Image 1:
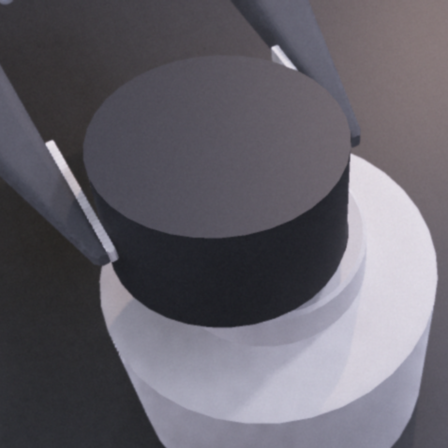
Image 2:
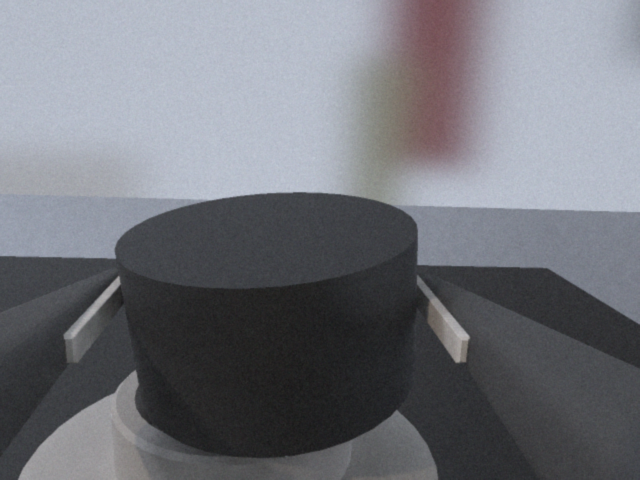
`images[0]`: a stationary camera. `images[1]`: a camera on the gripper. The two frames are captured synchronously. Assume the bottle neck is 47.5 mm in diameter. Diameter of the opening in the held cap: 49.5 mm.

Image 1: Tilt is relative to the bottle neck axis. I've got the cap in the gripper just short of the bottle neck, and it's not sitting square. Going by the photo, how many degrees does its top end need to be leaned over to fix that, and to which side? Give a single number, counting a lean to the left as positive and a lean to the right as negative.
2.7°
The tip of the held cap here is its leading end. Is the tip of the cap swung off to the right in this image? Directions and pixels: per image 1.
No.
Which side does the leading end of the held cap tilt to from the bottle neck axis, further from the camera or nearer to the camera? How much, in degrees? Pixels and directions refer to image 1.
6.8° nearer
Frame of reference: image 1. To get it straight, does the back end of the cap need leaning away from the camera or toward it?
Toward the camera
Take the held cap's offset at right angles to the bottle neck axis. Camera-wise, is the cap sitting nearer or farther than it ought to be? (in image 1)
nearer
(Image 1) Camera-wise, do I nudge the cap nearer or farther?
farther
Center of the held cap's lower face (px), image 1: (229, 232)
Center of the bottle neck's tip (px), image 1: (265, 231)
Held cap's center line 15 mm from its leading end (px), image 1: (223, 186)
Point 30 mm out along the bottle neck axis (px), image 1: (254, 148)
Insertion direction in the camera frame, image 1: [-0.02, 0.52, 0.85]
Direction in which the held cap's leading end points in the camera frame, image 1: [-0.04, 0.62, 0.78]
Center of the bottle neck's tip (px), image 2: (236, 386)
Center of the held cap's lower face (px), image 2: (279, 365)
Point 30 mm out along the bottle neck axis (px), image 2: (236, 241)
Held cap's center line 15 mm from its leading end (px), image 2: (274, 296)
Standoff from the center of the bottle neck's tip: 5.0 mm
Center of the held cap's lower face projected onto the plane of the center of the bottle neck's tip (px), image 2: (279, 388)
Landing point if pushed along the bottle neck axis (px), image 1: (231, 244)
